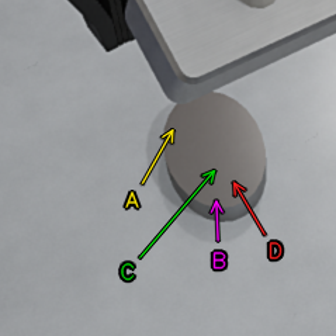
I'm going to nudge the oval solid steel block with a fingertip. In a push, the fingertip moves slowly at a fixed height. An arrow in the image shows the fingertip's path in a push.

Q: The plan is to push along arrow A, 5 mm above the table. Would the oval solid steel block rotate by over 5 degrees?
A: Yes
